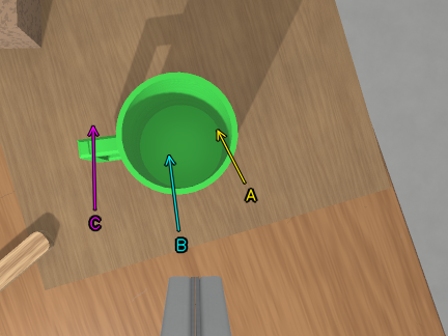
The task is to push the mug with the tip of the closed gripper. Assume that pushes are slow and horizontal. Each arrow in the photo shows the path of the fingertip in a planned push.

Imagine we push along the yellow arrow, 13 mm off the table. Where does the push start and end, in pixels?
From (244, 182) to (217, 130)

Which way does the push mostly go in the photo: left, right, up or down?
up

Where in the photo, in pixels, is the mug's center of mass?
(171, 143)

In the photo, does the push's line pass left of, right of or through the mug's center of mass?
Right of it

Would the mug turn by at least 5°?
Yes.
